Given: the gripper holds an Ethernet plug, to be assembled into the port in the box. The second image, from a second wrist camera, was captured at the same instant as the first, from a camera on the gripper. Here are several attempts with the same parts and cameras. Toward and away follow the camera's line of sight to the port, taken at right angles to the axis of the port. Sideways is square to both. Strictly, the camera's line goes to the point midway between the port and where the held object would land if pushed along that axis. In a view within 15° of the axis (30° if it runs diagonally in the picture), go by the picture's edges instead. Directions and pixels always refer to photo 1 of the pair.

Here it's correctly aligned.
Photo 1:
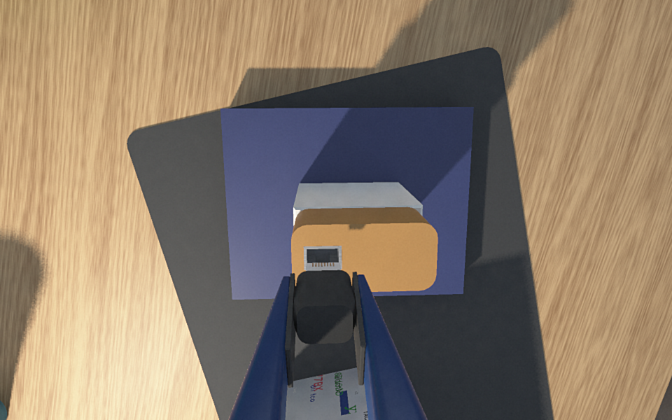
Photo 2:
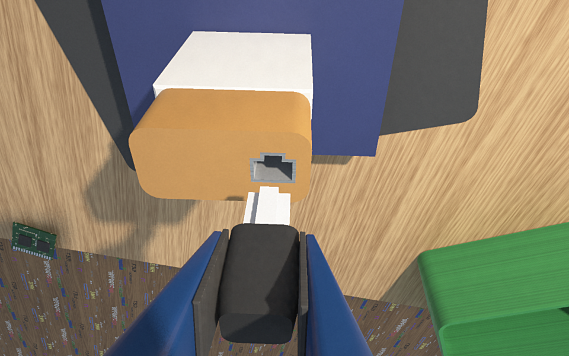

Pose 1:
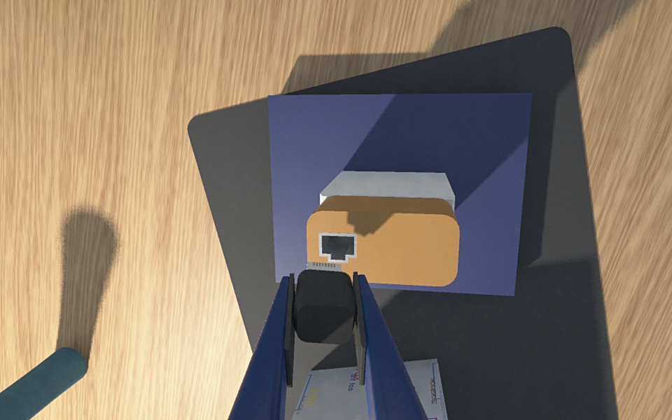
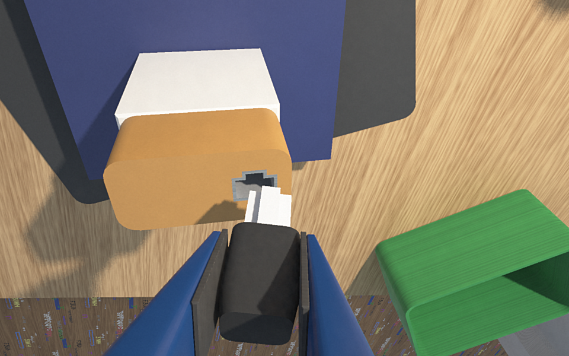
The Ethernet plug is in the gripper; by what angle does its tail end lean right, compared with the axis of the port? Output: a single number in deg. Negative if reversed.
+10
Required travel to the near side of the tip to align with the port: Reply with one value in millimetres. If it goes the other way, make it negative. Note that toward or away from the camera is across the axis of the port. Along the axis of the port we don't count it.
+6.1
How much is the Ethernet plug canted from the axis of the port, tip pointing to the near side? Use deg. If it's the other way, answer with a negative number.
-6
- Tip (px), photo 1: (323, 271)
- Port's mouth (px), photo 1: (337, 245)

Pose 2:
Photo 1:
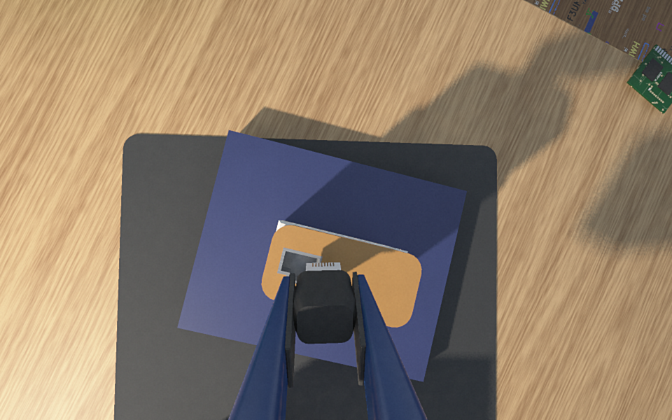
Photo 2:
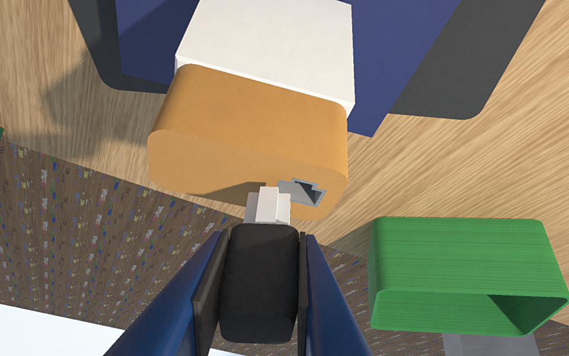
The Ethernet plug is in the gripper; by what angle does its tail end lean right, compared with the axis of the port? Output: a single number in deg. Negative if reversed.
-2
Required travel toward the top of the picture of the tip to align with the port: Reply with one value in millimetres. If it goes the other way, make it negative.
+2.0
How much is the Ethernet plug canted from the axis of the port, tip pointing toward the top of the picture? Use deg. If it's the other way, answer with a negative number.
+14
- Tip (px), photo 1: (323, 271)
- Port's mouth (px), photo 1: (299, 264)
